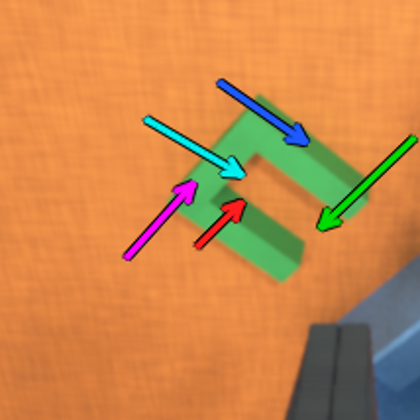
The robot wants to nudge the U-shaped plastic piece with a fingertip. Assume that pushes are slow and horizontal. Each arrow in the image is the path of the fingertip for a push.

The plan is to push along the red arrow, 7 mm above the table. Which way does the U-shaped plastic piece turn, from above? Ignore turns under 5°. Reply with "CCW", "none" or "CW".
none
